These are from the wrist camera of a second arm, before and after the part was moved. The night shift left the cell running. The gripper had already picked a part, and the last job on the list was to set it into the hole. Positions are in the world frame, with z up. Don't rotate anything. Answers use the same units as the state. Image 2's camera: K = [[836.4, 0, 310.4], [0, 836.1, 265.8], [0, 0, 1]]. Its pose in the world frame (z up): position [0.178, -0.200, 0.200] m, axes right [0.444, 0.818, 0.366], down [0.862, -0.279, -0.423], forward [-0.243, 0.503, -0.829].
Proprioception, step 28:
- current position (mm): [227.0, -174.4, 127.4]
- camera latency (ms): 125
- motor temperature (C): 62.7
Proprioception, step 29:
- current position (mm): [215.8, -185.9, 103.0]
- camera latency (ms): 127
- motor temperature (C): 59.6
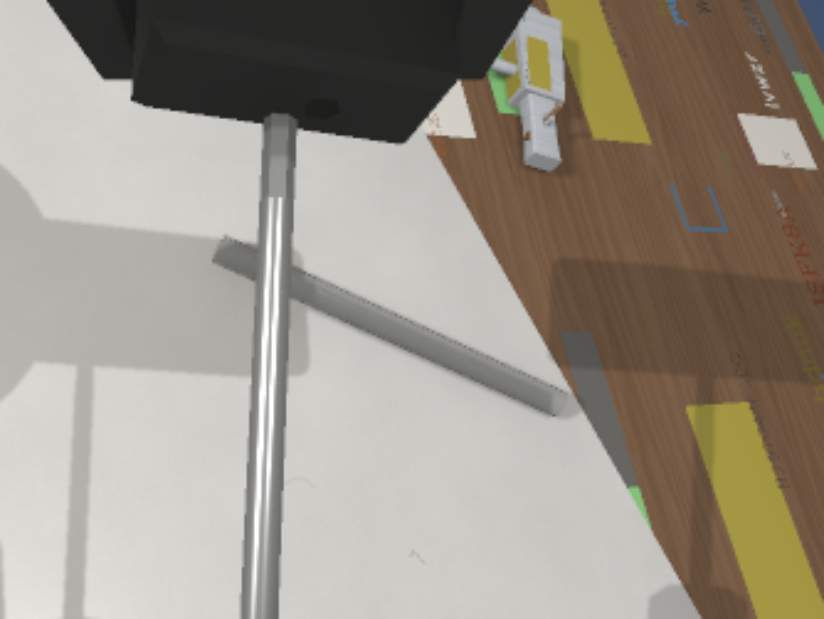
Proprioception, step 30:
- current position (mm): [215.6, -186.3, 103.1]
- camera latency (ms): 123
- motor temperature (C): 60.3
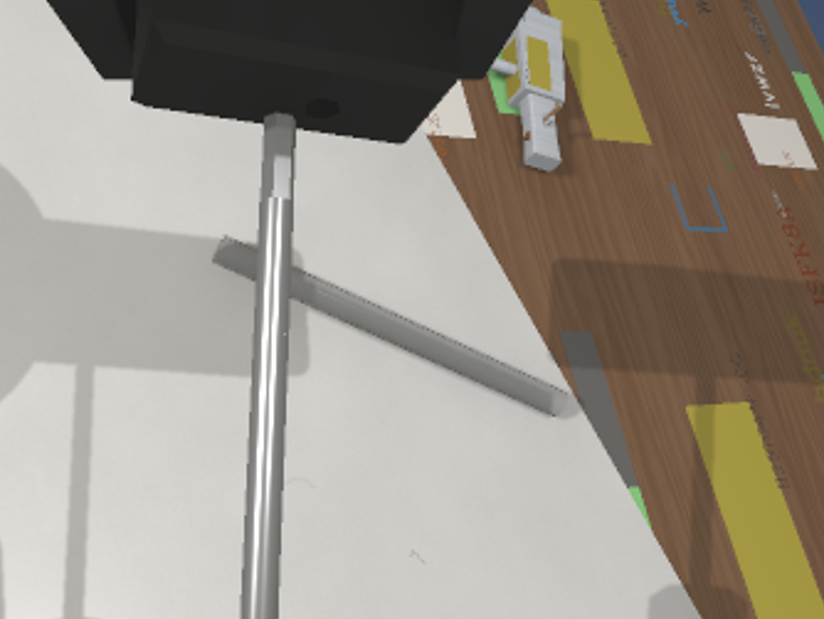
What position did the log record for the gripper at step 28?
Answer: [227.0, -174.4, 127.4]
